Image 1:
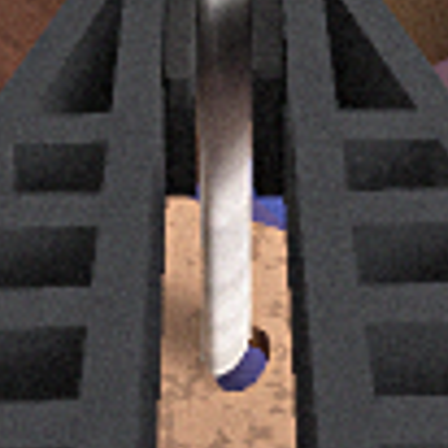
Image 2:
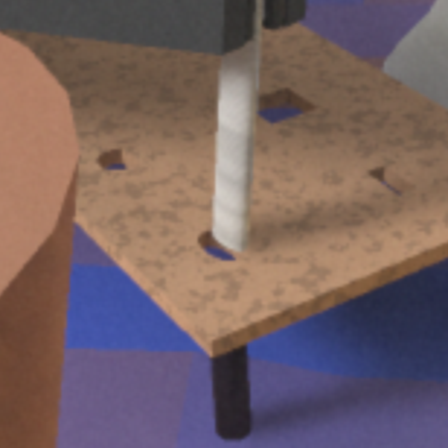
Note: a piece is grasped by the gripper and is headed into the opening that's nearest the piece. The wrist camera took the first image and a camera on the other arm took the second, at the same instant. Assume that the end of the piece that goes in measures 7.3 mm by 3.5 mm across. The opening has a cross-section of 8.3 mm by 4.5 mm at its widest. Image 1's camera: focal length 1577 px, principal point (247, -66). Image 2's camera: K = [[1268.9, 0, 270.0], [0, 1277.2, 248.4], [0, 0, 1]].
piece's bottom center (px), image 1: (226, 347)
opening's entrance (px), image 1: (242, 358)
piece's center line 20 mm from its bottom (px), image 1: (225, 175)
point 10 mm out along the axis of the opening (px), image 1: (254, 279)
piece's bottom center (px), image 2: (230, 239)
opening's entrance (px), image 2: (219, 245)
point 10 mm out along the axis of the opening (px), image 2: (215, 182)
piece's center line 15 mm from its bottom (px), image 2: (235, 138)
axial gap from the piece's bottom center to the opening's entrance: 0.1 cm
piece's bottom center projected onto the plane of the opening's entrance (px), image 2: (230, 242)
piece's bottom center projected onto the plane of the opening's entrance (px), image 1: (226, 351)
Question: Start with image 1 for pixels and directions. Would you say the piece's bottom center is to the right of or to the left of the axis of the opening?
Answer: left
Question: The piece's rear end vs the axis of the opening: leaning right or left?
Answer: left
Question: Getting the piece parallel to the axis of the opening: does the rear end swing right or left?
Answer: right
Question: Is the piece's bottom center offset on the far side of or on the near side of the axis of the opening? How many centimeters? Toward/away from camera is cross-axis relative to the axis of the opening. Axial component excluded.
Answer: 0.1 cm to the far side
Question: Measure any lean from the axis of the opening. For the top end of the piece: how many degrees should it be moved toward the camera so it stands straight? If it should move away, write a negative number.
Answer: +1.6°
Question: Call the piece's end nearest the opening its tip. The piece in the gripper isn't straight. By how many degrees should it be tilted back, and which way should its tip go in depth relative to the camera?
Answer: 1.6°, tip away from the camera
